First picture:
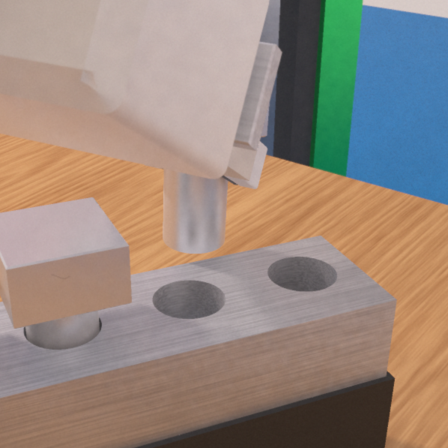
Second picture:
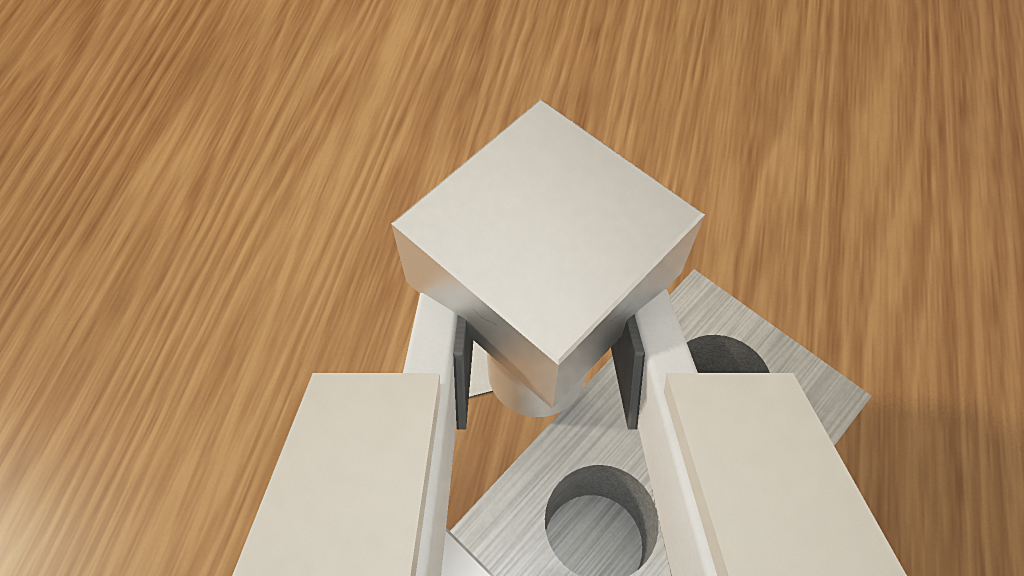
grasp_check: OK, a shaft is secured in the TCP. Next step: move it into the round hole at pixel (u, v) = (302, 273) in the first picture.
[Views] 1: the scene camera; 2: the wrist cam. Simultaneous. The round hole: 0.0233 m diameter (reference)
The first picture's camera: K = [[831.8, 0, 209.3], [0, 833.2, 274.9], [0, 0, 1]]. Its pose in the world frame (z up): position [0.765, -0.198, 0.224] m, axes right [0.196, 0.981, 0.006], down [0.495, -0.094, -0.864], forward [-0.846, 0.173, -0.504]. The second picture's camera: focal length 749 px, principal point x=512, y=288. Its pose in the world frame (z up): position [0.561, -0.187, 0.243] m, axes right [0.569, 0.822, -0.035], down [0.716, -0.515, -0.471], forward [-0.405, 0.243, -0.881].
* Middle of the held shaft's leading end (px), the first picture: x=193, y=238
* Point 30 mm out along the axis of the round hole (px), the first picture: x=308, y=191
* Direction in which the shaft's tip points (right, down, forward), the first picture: [-0.04, 0.86, 0.52]
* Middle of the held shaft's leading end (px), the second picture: x=536, y=370
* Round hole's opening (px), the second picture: x=719, y=382
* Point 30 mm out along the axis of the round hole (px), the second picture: x=753, y=324
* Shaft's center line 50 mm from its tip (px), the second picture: x=545, y=255
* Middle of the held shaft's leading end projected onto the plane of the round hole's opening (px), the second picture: x=536, y=375
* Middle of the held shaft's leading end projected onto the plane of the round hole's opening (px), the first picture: x=194, y=247
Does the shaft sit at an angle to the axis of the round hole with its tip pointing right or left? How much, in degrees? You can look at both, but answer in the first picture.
Left, 2°
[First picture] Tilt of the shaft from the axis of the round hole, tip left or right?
Left
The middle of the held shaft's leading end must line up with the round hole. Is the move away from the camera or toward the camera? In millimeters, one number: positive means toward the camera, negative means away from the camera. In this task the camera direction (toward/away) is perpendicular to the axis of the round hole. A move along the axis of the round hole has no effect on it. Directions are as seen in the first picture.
+16
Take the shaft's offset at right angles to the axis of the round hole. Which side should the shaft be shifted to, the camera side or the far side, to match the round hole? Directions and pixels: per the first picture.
The camera side, 16 mm.
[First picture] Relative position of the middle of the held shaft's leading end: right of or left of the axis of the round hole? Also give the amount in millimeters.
Left, 37 mm
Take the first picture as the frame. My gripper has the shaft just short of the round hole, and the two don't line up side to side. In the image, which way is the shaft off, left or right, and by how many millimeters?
Left, 37 mm
